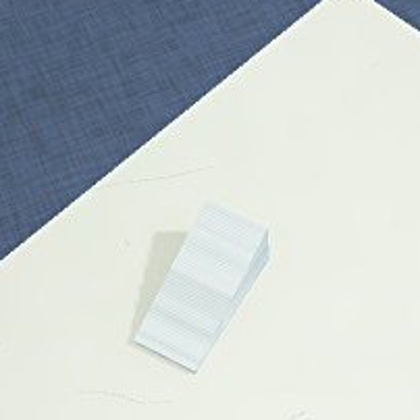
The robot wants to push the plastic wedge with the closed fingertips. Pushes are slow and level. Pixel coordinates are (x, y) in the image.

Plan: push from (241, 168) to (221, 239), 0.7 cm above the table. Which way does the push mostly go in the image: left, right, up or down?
down

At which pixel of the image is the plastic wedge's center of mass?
(211, 276)

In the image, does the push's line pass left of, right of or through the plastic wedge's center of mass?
Through it

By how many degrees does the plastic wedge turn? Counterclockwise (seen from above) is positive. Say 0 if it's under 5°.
0
